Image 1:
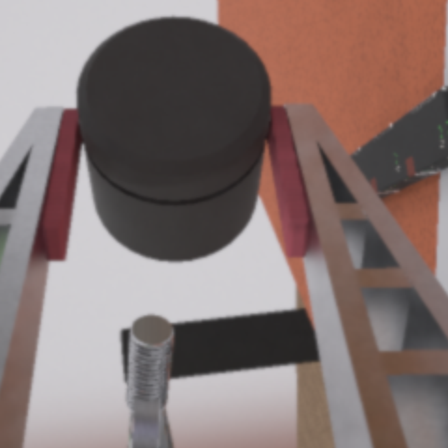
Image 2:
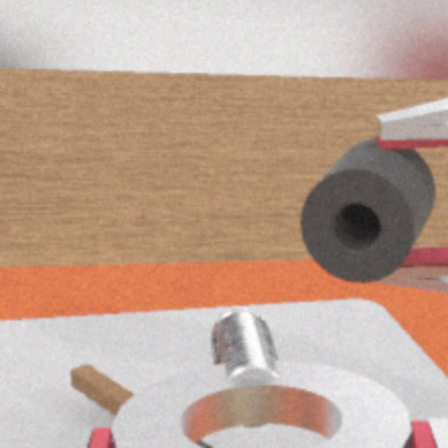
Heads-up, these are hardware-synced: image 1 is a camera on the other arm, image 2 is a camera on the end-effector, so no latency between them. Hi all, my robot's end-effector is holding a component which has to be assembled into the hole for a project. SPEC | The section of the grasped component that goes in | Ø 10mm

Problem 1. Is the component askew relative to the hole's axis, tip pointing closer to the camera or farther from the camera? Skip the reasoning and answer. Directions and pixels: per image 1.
Farther

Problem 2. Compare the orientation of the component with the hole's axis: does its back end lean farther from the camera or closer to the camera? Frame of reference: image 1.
Closer

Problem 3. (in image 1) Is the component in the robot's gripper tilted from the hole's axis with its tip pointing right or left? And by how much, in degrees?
Right, 6°

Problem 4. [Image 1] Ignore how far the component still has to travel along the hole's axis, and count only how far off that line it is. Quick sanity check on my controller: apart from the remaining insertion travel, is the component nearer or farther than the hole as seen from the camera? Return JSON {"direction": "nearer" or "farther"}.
{"direction": "farther"}

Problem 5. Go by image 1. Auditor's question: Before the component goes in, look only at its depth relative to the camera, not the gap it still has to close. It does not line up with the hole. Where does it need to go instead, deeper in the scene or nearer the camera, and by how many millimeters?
Nearer the camera, 3 mm
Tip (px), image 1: [152, 329]
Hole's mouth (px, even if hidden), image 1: [175, 186]
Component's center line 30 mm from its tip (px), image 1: [145, 419]
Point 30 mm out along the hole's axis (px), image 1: [176, 266]
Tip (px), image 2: [240, 336]
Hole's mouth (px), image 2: [356, 228]
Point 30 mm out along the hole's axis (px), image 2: [319, 279]
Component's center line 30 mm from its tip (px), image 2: [257, 417]
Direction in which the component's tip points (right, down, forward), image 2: [-0.10, -0.48, 0.87]
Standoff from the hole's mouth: 69 mm
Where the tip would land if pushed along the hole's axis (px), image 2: [346, 202]
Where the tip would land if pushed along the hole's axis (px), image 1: [139, 173]
